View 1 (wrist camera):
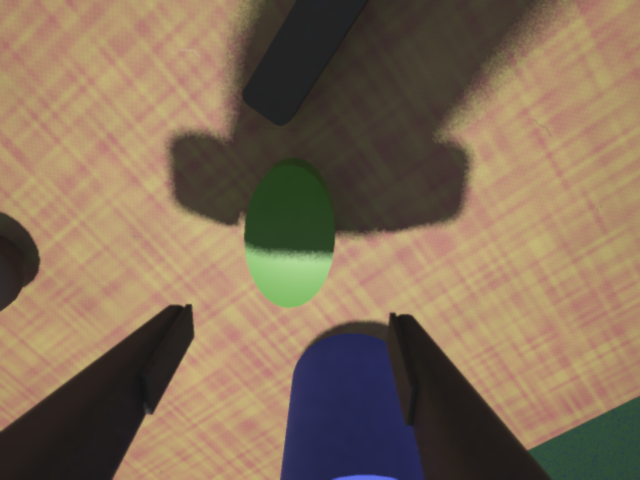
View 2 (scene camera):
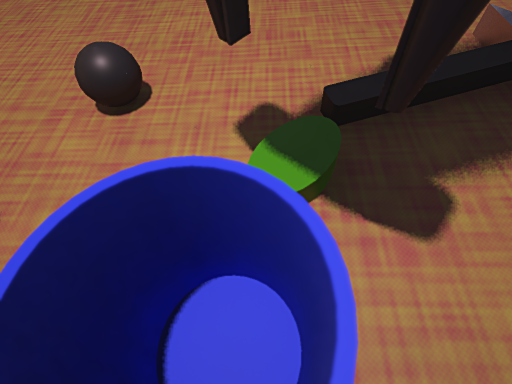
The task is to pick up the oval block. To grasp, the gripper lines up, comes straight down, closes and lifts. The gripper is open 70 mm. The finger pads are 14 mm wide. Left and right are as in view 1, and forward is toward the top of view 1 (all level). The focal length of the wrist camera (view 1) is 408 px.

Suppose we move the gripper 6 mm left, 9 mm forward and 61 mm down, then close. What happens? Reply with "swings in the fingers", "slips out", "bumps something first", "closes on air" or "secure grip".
closes on air

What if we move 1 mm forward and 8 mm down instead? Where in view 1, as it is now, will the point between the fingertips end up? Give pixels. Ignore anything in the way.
[292, 309]

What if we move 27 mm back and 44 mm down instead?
[299, 323]

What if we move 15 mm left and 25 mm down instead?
[260, 292]

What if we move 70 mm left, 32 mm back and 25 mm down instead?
[142, 354]
